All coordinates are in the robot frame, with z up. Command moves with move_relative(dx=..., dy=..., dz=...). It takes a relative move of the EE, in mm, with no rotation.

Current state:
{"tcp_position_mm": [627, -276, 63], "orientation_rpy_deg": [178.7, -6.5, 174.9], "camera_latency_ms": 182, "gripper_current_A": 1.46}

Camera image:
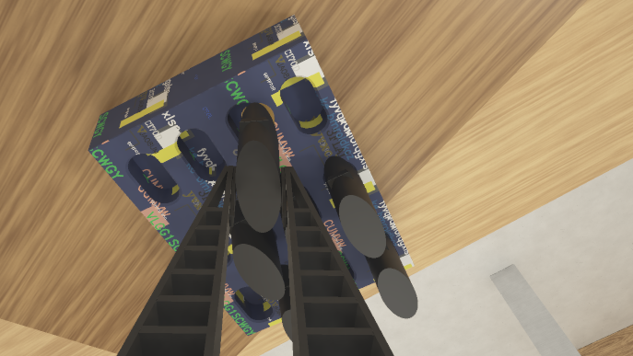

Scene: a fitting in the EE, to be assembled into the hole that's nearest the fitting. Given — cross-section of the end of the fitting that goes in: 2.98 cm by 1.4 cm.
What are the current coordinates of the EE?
[627, -276, 63]
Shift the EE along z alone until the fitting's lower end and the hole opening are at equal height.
move_relative(dx=0, dy=0, dz=-3)
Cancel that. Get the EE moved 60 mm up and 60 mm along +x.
move_relative(dx=60, dy=0, dz=60)
